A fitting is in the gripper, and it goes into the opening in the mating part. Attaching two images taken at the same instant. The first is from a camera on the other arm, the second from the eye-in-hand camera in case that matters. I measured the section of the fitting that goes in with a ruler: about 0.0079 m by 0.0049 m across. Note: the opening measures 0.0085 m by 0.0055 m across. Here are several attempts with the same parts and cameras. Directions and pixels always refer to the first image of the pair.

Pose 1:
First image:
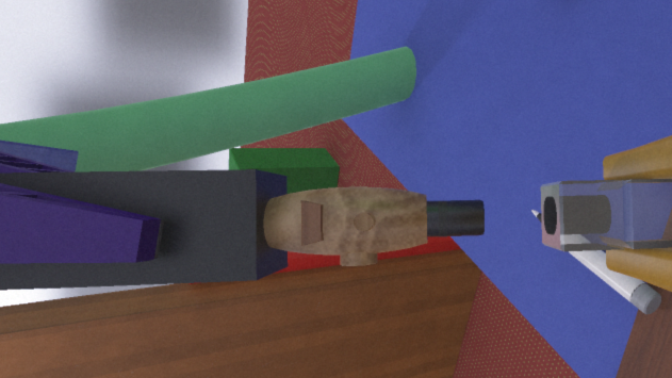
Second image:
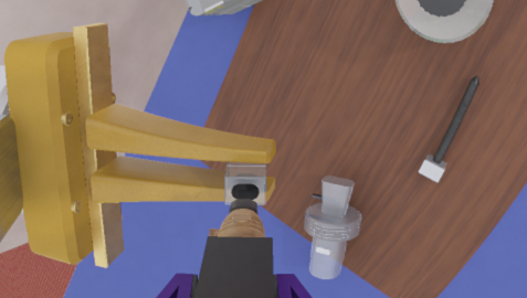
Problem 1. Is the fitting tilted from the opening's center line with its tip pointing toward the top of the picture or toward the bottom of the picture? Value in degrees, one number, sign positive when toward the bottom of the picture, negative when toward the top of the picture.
0

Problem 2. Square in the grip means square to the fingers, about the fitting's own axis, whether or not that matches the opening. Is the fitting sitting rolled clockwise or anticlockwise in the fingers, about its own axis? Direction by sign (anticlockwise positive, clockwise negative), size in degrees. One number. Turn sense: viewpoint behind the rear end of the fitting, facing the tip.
0

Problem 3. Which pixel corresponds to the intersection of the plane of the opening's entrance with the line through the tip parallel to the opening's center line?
(549, 215)

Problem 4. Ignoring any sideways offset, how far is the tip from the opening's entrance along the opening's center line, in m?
0.0098 m

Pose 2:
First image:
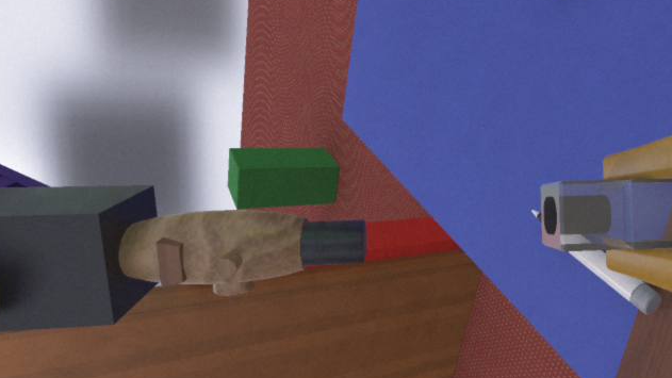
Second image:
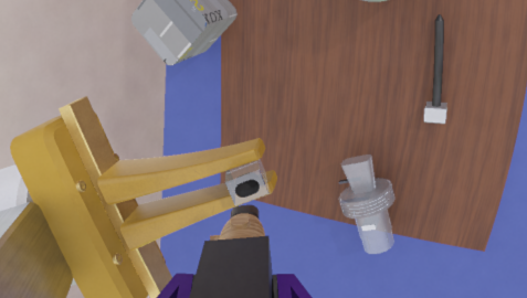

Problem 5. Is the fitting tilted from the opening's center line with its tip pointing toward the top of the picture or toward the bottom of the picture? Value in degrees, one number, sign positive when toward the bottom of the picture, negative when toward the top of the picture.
0

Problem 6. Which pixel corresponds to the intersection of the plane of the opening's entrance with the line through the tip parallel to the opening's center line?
(550, 234)

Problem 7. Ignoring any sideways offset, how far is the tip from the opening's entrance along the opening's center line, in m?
0.0259 m

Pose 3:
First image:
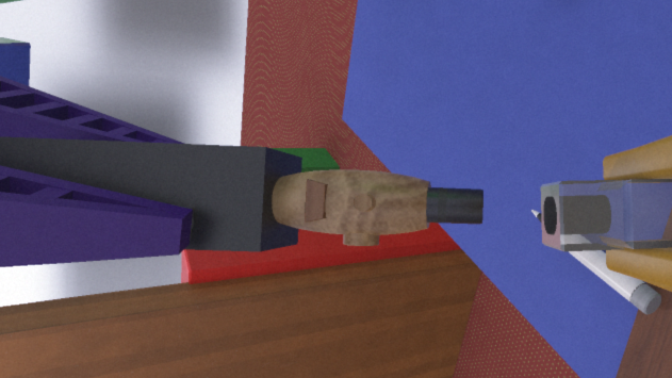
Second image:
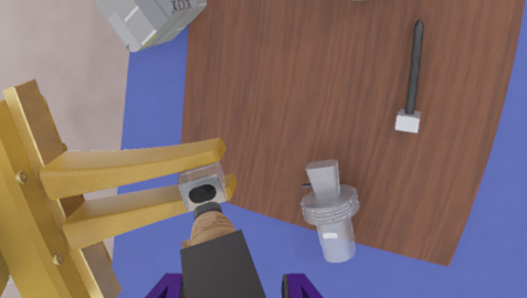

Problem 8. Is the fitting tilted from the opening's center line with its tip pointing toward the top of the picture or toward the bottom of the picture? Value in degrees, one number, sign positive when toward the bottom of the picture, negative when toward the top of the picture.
3

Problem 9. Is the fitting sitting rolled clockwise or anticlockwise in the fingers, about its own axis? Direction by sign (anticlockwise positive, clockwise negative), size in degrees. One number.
17

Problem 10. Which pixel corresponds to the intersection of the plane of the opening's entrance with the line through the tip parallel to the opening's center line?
(548, 205)

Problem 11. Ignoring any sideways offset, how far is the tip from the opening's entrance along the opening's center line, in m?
0.0095 m

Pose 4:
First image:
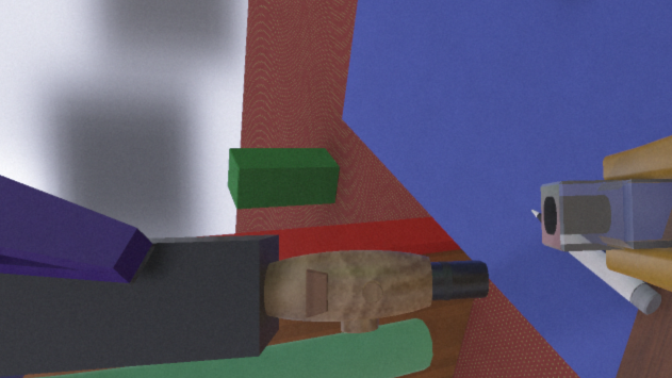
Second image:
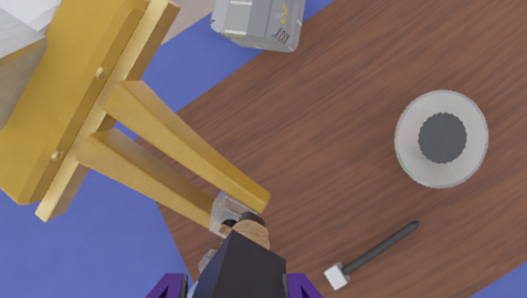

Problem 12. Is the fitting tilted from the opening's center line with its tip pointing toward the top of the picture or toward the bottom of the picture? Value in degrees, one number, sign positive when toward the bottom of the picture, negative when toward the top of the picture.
0

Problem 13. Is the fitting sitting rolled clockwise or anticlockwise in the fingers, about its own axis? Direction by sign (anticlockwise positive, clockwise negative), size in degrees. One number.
-31

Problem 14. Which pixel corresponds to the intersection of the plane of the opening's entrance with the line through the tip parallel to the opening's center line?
(550, 275)

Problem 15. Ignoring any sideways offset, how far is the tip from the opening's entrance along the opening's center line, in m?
0.0097 m

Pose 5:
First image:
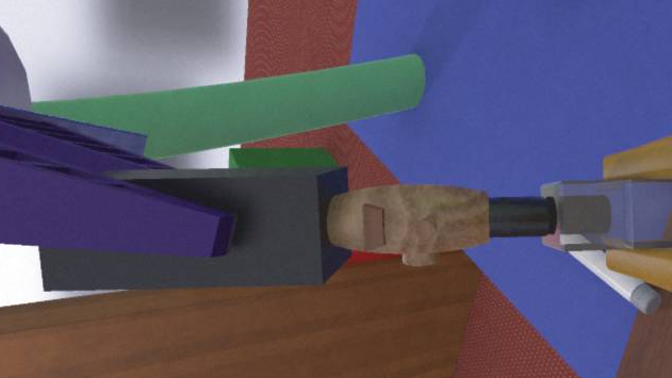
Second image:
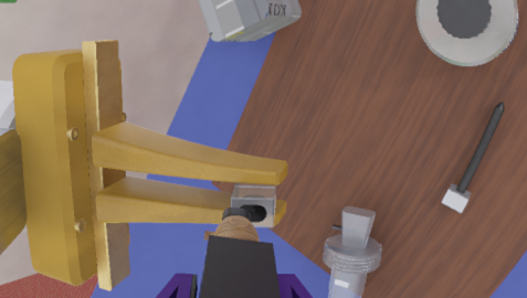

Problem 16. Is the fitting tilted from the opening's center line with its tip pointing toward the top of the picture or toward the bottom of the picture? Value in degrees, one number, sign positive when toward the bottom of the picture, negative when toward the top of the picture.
0

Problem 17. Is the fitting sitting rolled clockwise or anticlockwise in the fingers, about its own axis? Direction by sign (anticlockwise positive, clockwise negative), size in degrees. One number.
-9

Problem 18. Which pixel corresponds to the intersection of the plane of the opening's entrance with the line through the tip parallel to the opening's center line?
(556, 215)

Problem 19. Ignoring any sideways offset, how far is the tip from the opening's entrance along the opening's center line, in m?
0.0016 m

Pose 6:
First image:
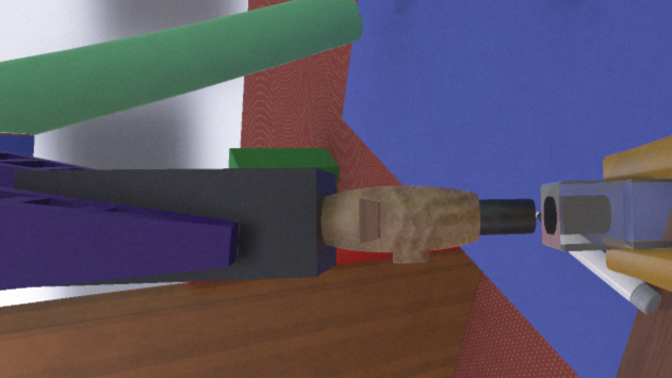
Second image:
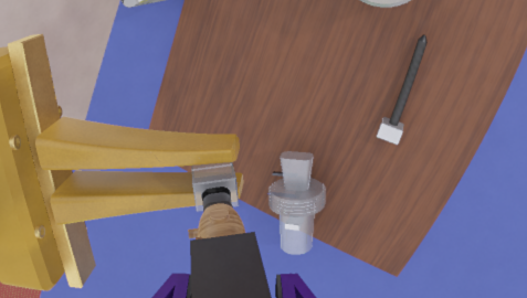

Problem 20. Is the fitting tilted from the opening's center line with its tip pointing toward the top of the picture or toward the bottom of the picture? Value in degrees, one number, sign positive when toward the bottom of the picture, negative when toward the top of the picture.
0

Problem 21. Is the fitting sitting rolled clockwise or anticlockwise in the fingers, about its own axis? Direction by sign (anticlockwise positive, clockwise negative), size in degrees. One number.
6

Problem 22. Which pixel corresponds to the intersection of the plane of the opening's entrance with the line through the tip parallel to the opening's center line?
(549, 215)

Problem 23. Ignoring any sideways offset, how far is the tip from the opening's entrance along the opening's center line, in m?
0.0028 m
